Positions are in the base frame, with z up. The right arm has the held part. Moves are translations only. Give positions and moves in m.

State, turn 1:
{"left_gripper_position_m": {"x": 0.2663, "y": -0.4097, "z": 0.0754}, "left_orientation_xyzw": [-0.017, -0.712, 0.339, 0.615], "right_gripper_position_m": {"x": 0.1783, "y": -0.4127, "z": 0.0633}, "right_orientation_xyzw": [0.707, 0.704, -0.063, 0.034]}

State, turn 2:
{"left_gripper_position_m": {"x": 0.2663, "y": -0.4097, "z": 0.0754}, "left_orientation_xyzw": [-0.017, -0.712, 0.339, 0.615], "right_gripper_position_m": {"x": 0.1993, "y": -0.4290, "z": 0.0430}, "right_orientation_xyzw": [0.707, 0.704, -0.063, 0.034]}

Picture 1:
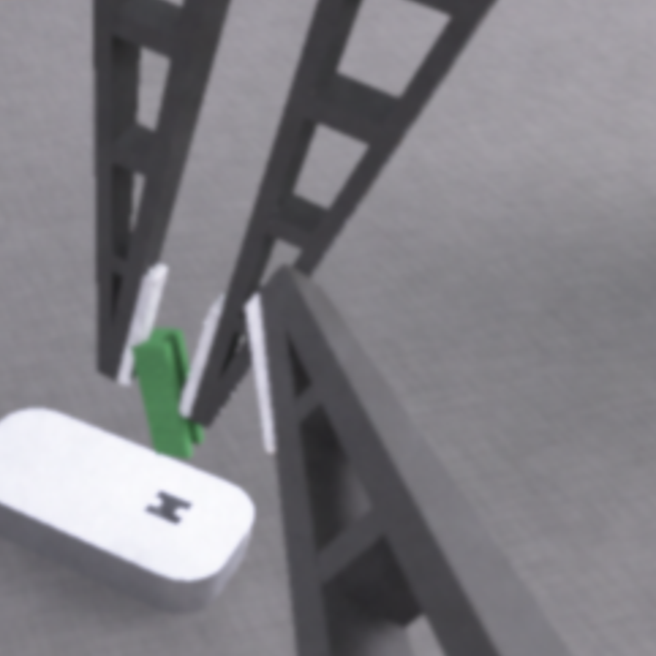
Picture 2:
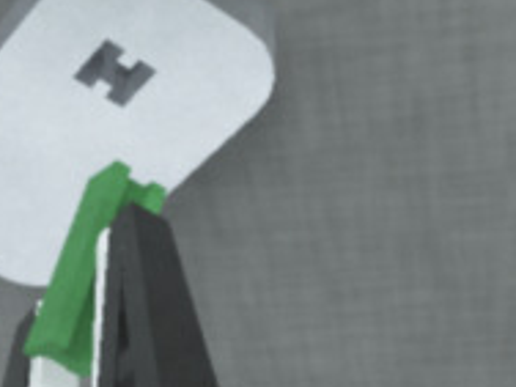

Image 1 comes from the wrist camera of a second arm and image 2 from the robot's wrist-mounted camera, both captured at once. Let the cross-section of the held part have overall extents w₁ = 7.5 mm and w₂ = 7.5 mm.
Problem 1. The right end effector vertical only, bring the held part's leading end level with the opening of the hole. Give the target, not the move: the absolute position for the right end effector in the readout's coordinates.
{"x": 0.1993, "y": -0.4290, "z": 0.0222}

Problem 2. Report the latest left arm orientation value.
[-0.017, -0.712, 0.339, 0.615]

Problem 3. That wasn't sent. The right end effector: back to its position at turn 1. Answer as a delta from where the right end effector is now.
{"x": -0.0210, "y": 0.0163, "z": 0.0203}

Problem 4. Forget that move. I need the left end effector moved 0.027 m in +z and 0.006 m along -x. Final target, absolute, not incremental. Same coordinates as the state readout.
{"x": 0.2603, "y": -0.4097, "z": 0.1024}
